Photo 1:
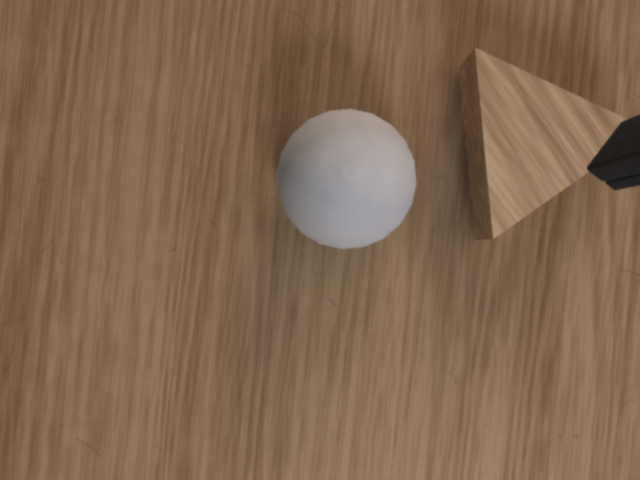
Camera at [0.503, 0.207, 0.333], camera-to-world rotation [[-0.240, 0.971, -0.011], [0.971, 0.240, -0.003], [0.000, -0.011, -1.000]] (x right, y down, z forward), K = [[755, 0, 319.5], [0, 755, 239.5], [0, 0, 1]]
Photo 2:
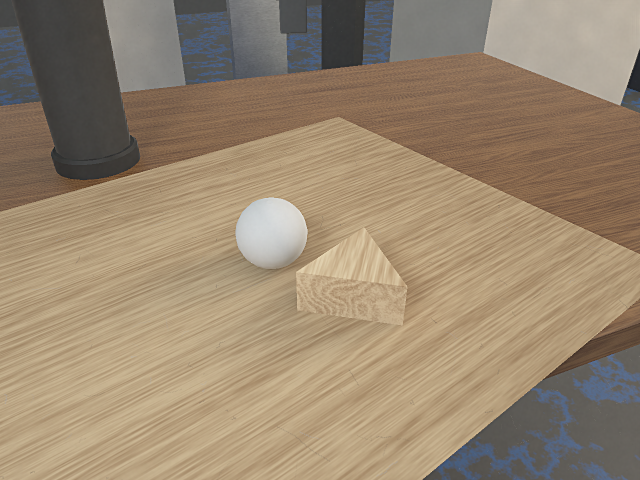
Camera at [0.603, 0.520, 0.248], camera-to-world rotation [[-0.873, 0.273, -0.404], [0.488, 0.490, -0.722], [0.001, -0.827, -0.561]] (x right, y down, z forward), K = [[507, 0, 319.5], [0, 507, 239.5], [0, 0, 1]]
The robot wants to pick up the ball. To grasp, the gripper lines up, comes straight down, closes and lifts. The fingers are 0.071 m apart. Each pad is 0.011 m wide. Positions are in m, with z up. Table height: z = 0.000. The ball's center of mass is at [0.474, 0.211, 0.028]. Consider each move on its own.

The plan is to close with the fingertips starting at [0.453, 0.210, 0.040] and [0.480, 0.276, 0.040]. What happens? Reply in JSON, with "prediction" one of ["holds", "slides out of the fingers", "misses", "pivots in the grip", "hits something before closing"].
{"prediction": "hits something before closing"}

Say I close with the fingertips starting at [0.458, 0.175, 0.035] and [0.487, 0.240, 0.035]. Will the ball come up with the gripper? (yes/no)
yes

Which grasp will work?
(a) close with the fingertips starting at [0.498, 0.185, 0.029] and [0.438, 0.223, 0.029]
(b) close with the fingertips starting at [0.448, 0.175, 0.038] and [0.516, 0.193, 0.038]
(a)

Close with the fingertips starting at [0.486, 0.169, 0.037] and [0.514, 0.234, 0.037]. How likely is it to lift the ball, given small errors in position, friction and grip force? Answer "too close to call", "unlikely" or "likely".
unlikely

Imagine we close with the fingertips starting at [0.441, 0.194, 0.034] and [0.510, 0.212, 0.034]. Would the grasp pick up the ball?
Yes.

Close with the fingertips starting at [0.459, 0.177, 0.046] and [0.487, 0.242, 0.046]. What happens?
It slips out of the fingers as they lift.

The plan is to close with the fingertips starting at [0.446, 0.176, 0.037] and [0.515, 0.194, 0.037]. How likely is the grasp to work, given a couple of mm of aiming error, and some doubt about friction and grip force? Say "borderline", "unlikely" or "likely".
unlikely

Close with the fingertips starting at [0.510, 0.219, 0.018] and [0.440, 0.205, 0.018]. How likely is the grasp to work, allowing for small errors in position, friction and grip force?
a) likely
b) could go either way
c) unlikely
a
